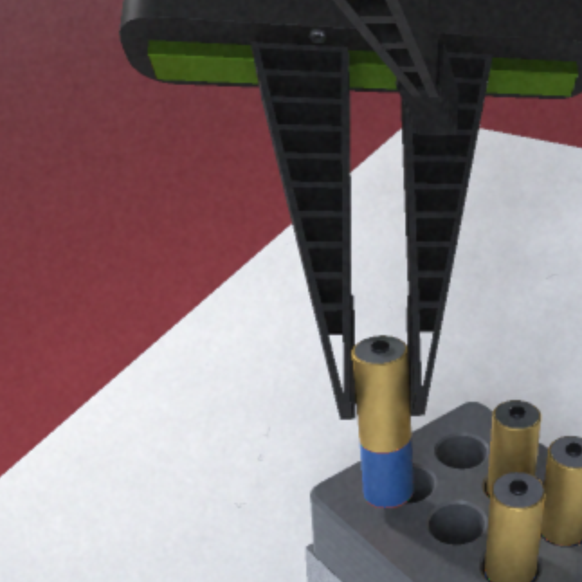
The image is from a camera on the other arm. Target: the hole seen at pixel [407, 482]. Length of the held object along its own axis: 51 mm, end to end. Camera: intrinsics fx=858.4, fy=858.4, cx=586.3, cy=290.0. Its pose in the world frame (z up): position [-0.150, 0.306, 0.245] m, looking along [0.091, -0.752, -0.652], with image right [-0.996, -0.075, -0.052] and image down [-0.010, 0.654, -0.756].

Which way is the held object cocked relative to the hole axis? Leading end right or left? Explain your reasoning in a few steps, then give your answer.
Leading end at (388, 491)
50 mm back along its center line: (380, 349)
If it were straight, that would be at (388, 350)
The difference has a component of 8.3 px left
At about 3.91 px/mm, that's 8.3 / 3.91 = 2.1 mm
Its rear end leans asin(2.1 / 50) = 2° that way, so its leading end points right
Final answer: right
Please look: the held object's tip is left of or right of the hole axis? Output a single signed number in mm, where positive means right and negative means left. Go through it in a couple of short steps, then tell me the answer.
Leading end at (388, 491), hole at (407, 482)
Gap along the axis ≈ 4.3 mm
Pushed straight in, it lands at (389, 502)
Its miss has a component of 18.6 px left
Scale that way ≈ 3.43 px/mm
Offset = 18.6 / 3.43 = 5.4 mm
Final answer: -5.4
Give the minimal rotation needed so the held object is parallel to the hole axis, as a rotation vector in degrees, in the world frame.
[0, -2, 0]
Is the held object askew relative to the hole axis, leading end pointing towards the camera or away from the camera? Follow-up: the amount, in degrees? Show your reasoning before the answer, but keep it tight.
Leading end at (388, 491)
50 mm back along its center line: (380, 349)
If it were straight, that would be at (388, 350)
The difference has a component of 1.1 px away from the camera
At about 2.16 px/mm, that's 1.1 / 2.16 = 0.5 mm
Its rear end leans asin(0.5 / 50) = 1° that way, so its leading end points towards the camera
Final answer: towards, 1 degree
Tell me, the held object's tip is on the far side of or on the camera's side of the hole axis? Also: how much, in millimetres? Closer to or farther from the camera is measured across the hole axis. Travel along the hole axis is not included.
camera's side, 8.1 mm
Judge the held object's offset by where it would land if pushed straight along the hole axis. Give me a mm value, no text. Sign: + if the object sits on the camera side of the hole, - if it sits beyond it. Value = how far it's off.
8.1
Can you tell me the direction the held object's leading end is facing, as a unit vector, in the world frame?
[0.10, 0.20, -0.97]
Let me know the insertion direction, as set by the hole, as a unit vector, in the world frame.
[0.15, 0.20, -0.97]
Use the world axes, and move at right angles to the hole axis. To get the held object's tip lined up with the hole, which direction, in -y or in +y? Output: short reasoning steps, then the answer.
Move right ≈ 5.4 mm, along [-0.95, -0.23, -0.19]
Move away from the camera ≈ 8.1 mm, along [0.26, -0.95, -0.16]
y: 5.4 × -0.23 + 8.1 × -0.95 = -8.9 mm
Final answer: -y
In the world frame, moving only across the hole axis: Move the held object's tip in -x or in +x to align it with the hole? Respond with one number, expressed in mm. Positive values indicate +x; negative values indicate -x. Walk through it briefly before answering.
Move right ≈ 5.4 mm, along [-0.95, -0.23, -0.19]
Move away from the camera ≈ 8.1 mm, along [0.26, -0.95, -0.16]
x: 5.4 × -0.95 + 8.1 × 0.26 = -3.0 mm
Final answer: -3.0
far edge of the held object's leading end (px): (389, 475)
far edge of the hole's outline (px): (407, 464)
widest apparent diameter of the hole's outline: 54 px
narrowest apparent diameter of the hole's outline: 37 px
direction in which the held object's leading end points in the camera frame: [-0.07, 0.87, 0.50]
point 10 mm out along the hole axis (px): (407, 457)
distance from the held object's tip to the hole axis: 9.8 mm
